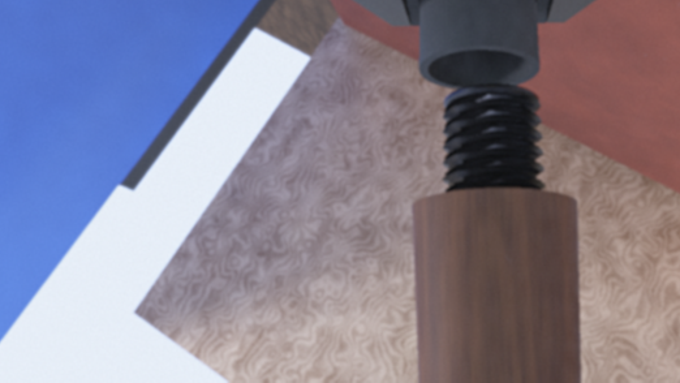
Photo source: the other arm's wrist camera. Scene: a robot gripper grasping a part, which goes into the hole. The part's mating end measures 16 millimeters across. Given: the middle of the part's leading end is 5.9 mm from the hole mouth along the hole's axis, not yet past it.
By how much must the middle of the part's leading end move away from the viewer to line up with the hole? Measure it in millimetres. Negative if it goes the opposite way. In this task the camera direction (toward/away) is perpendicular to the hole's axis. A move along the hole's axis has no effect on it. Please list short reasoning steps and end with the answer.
Tip at (491, 99), hole at (479, 70)
Gap along the axis ≈ 5.9 mm
Pushed straight in, it lands at (490, 65)
Its miss has a component of 4.6 px toward the viewer
Scale that way ≈ 2.24 px/mm
Offset = 4.6 / 2.24 = 2.1 mm
=> +2.1
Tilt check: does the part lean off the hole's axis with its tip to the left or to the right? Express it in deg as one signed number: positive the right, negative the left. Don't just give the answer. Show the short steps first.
Tip at (491, 99)
30 mm back along its center line: (497, 297)
If it were straight, that would be at (496, 297)
The difference has a component of 0.3 px to the right
At about 6.98 px/mm, that's 0.3 / 6.98 = 0.0 mm
Its tail end leans asin(0.0 / 30) = 0° that way
=> 0
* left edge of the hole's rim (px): (428, 71)
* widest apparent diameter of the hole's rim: 103 px
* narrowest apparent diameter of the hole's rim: 38 px
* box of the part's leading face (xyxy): [446, 83, 536, 113]
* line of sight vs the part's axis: 71°
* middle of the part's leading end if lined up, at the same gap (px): (480, 103)
